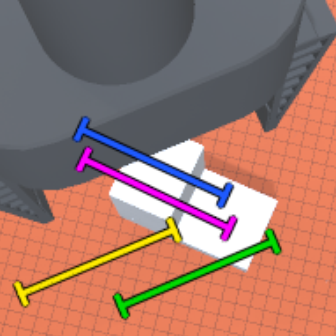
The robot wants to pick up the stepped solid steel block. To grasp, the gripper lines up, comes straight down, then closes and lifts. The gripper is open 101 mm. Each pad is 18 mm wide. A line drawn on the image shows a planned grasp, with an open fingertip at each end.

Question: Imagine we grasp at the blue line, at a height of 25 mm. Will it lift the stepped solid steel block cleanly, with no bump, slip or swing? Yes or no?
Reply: Yes
